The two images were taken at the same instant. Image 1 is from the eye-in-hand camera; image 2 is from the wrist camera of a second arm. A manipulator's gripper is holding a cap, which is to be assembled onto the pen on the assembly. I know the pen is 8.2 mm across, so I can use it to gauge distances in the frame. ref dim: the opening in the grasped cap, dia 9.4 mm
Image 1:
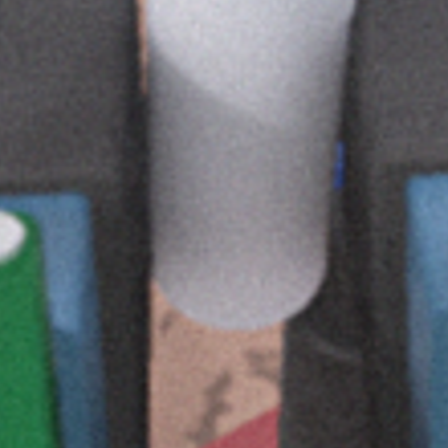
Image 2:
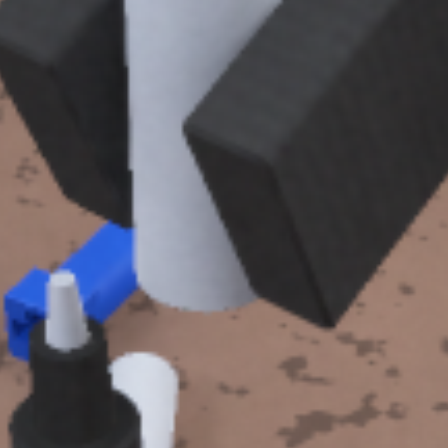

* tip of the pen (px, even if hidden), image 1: (375, 165)
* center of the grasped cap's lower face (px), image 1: (236, 252)
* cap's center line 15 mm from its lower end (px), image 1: (243, 136)
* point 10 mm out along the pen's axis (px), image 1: (382, 84)
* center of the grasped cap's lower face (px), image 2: (207, 273)
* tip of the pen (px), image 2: (62, 278)
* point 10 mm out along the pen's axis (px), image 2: (54, 188)
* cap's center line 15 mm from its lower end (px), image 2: (205, 130)
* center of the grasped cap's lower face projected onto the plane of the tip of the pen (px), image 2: (207, 280)
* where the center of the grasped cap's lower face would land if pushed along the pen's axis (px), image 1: (236, 258)
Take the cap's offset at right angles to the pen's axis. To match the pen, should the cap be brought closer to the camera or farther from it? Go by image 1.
Farther
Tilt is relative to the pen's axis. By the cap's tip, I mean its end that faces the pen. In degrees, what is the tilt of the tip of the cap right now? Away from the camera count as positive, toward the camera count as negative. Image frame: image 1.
+2°
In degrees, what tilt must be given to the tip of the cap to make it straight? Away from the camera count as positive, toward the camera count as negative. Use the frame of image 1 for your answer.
-2°
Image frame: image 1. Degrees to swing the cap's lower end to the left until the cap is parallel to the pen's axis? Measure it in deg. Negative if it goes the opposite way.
-1
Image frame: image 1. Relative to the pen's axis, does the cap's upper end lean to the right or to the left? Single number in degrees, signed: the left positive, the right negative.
-1
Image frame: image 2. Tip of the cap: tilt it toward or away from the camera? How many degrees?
Away, 2°
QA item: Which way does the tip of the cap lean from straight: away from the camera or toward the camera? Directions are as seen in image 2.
The tip leans 2° toward the camera.
